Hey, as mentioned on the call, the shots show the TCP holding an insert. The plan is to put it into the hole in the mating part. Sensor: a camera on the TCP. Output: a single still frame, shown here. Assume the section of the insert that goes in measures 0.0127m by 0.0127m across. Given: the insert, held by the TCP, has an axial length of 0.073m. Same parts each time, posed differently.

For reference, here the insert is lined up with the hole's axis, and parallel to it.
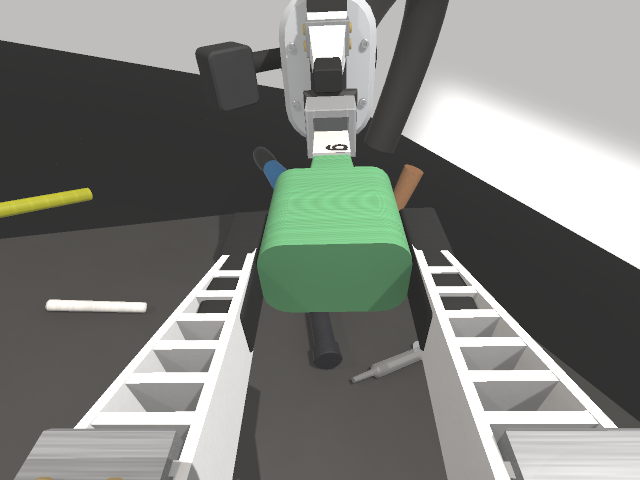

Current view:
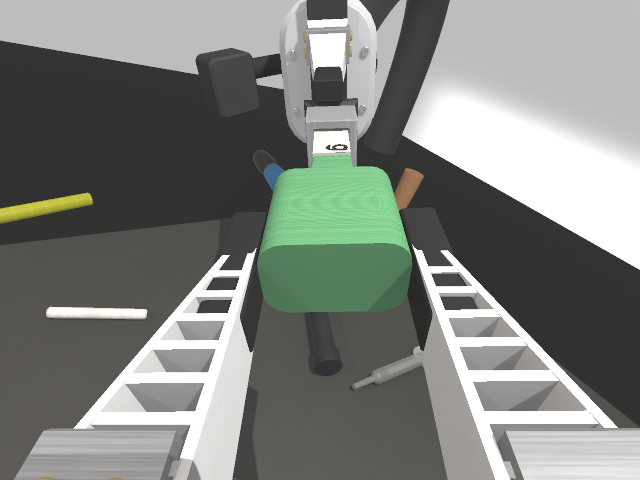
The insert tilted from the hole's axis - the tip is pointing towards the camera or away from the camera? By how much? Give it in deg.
0°
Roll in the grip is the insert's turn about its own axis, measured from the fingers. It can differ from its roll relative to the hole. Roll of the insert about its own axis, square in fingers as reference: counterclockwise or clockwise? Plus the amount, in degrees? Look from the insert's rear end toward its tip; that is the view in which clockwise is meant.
0°

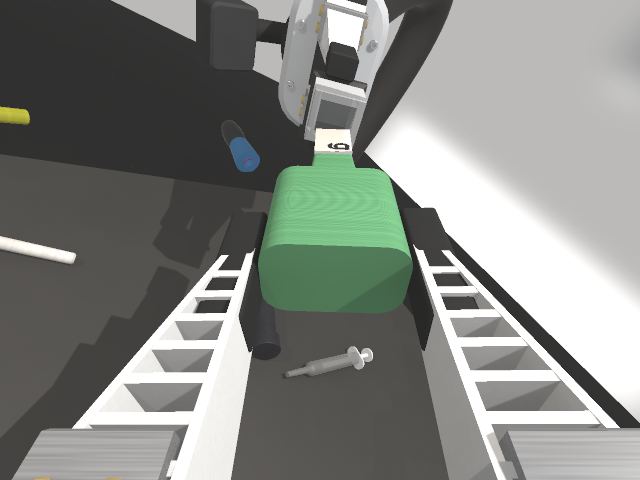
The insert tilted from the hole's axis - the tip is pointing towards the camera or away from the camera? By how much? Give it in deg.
towards, 1°
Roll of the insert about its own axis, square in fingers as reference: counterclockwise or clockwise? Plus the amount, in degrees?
clockwise, 4°

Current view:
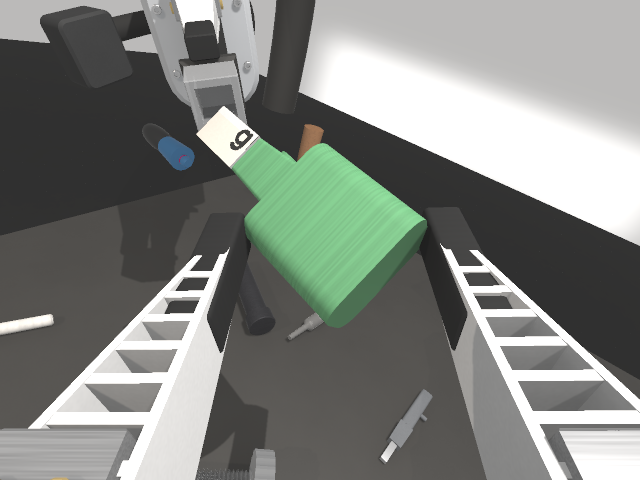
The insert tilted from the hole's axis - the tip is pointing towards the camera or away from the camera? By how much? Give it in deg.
towards, 8°
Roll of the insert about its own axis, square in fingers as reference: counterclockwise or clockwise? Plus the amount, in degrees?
counterclockwise, 20°

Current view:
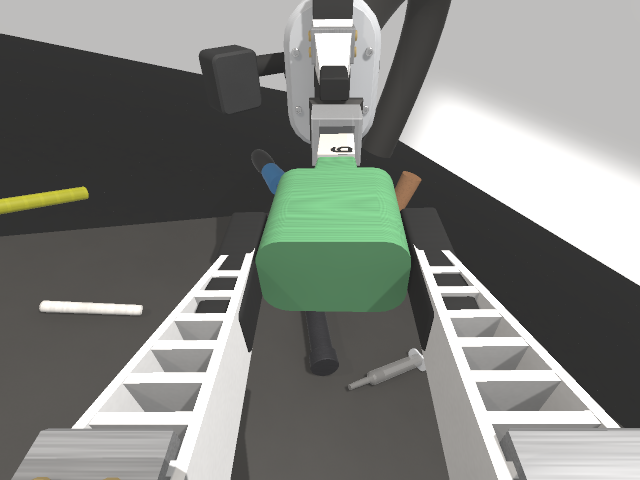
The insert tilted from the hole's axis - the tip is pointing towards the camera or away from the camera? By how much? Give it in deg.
away, 1°
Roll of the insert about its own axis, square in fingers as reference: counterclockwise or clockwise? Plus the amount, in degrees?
0°

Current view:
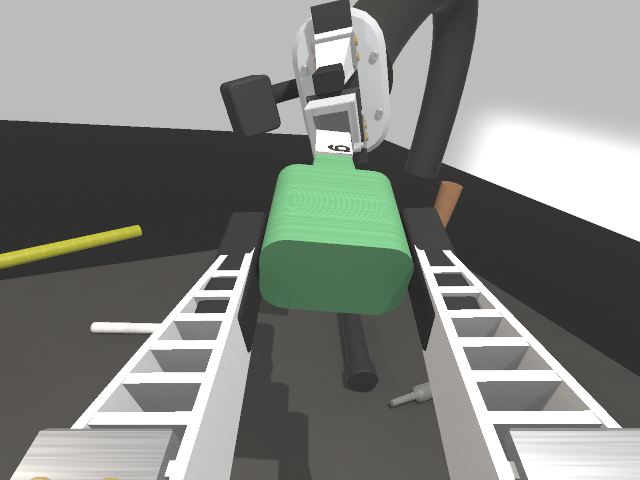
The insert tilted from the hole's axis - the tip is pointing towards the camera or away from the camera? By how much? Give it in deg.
towards, 5°
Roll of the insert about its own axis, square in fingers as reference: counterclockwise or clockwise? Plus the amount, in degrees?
clockwise, 8°

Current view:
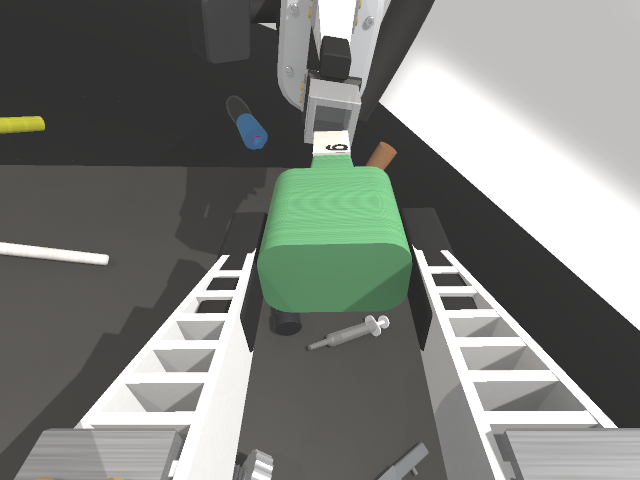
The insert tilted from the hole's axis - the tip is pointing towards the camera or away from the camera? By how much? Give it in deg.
away, 7°
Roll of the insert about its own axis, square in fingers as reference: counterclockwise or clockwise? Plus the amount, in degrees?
0°

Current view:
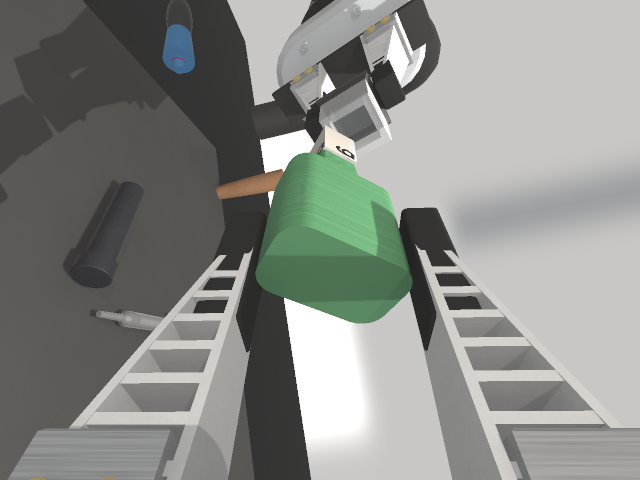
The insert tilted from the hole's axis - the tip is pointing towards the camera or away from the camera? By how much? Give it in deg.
away, 1°
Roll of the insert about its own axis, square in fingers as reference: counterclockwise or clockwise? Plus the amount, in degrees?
clockwise, 31°
